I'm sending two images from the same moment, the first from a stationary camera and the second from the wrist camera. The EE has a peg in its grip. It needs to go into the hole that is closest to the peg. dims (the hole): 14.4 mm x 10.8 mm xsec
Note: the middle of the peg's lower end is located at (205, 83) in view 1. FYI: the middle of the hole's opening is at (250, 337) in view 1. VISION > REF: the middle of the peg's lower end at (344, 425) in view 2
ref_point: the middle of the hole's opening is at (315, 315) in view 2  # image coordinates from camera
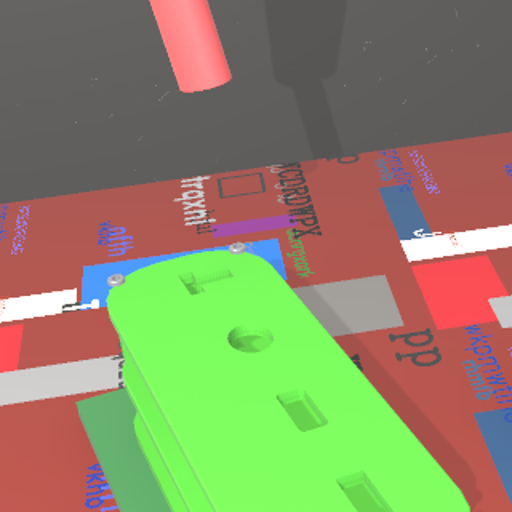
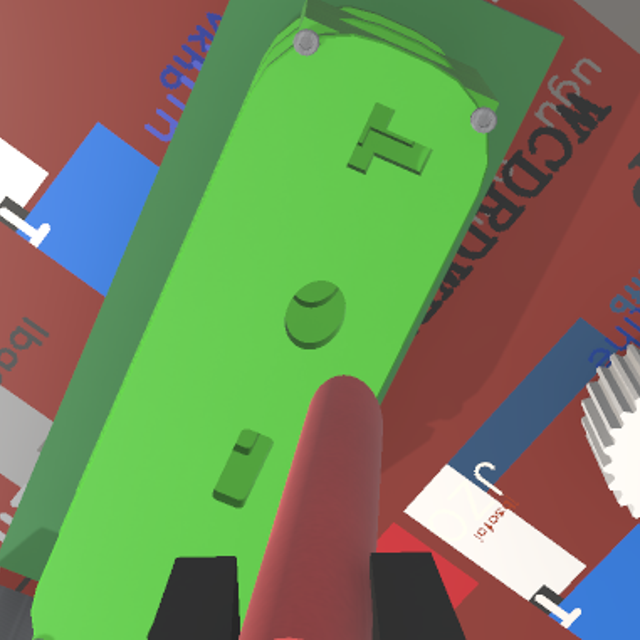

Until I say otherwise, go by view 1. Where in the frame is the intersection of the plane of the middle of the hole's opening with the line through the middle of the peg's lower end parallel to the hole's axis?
(242, 320)

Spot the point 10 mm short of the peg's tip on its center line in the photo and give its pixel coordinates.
(191, 39)

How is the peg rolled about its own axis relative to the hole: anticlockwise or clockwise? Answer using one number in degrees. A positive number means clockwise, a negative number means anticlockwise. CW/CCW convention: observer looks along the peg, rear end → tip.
-25

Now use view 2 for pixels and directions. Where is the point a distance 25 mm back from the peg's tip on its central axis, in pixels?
(334, 483)

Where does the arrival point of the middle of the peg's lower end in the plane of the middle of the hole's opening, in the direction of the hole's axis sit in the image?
(340, 274)

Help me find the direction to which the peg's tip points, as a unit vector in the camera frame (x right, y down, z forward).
[0.09, -0.07, 0.99]

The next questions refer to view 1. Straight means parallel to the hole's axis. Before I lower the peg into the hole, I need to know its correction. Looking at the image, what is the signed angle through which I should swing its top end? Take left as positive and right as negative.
-10°

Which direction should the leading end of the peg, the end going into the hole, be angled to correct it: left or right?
left

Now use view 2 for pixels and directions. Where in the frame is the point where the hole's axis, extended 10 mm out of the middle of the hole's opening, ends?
(314, 335)

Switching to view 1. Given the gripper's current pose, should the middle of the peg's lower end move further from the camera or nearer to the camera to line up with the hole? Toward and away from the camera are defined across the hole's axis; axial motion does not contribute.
nearer

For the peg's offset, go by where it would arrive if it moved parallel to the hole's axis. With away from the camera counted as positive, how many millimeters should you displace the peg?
-9 mm

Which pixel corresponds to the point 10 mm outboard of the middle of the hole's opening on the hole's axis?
(245, 302)

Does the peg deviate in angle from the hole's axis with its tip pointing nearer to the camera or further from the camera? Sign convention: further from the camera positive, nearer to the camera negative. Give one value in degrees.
-7
